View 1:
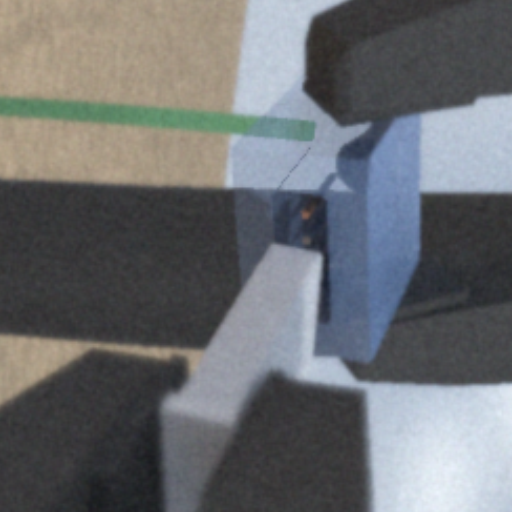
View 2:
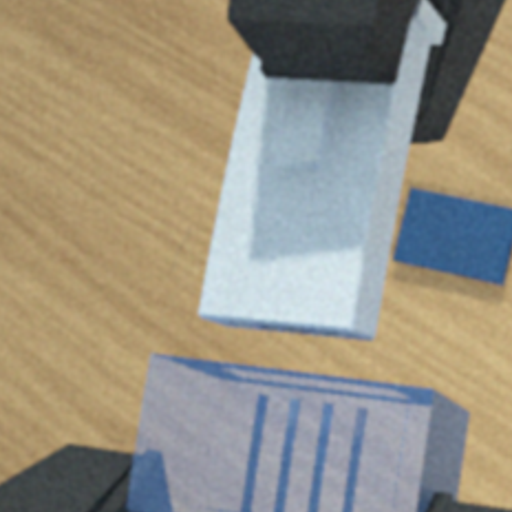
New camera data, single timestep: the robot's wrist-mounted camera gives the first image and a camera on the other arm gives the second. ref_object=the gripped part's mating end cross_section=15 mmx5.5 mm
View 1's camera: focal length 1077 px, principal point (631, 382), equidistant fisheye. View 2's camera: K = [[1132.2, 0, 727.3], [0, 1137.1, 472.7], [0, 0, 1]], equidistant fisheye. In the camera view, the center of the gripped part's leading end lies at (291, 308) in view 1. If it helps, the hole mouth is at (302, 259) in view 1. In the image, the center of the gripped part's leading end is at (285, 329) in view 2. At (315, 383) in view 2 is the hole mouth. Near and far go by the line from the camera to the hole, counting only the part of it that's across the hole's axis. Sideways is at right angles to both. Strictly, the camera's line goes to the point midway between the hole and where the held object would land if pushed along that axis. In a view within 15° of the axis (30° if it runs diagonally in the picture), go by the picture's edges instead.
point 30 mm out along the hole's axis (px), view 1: (193, 433)
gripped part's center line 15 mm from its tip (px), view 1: (247, 393)
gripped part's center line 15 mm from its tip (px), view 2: (316, 157)
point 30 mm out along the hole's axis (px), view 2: (382, 49)
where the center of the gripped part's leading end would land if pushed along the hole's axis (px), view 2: (276, 378)
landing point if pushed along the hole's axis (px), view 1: (304, 288)
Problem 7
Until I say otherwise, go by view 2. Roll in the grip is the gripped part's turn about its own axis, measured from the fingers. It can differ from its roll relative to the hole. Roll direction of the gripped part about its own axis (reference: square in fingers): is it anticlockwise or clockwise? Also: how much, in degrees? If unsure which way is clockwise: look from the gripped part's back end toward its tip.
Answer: clockwise, 6 degrees
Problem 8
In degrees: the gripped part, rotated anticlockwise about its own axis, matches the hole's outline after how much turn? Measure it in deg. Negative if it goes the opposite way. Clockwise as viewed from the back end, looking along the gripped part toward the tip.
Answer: 8
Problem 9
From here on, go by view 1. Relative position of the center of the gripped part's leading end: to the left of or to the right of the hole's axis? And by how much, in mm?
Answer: right, 2 mm
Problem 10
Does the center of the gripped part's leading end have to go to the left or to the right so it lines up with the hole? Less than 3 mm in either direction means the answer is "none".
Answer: none
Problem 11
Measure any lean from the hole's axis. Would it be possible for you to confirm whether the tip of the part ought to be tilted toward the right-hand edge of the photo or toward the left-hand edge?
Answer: It ought to be tilted toward the right-hand edge.
